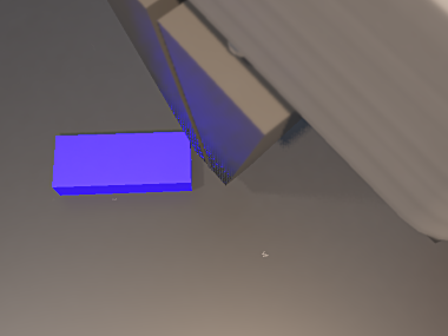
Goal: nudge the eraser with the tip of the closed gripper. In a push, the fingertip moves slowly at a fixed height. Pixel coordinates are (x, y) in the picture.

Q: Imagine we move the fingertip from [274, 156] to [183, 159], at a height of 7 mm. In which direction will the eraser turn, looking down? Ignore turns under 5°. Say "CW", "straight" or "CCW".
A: straight
